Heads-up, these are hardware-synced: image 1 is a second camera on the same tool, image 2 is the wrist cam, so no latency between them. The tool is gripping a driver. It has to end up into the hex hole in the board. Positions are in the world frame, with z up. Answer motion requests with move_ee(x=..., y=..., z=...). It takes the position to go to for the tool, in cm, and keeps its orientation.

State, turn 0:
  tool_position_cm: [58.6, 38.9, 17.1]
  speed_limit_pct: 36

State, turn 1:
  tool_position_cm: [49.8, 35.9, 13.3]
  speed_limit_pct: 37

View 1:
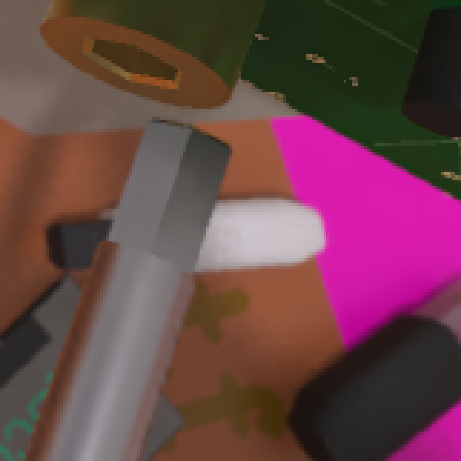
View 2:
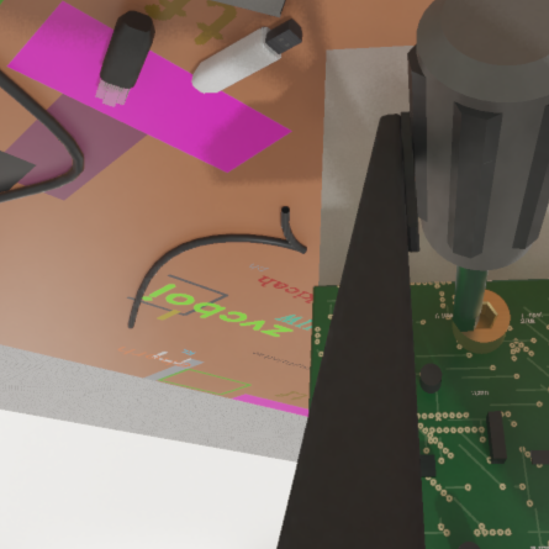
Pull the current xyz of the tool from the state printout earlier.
[49.8, 35.9, 13.3]
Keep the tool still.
move_ee(x=49.8, y=35.9, z=13.3)
